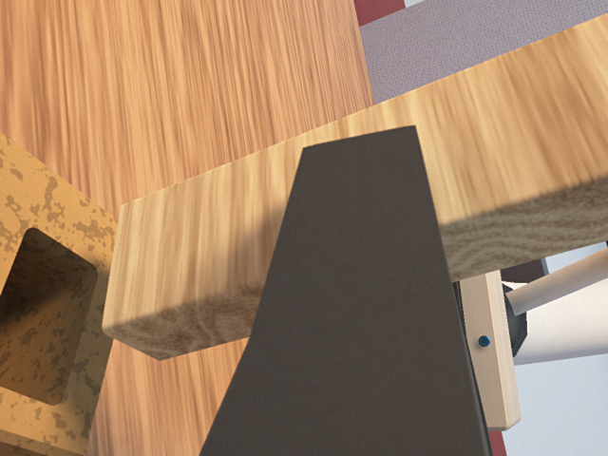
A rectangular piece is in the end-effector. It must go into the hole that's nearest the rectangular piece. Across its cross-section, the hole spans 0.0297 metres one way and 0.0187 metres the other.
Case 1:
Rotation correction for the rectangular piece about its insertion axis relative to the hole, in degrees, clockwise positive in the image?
+3
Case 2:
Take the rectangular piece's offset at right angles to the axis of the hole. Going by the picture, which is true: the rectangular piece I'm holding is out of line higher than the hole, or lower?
higher
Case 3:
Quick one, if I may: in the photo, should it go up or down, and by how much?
Down, 1.5 mm
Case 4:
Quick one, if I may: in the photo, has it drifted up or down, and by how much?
Up, 1.5 mm
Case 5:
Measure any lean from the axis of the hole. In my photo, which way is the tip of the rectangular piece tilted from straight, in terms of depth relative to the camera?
Toward the camera
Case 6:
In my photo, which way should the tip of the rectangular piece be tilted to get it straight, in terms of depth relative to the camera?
Away from the camera
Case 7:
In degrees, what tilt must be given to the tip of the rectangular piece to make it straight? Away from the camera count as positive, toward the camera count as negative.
+4°
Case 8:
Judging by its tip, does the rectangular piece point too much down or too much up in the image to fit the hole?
down
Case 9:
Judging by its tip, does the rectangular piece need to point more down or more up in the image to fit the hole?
up
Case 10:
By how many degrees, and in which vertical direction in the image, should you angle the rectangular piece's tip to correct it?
3° up
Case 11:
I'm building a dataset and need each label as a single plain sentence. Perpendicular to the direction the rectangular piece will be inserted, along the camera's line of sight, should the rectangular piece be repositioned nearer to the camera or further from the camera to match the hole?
It should be repositioned nearer to the camera.
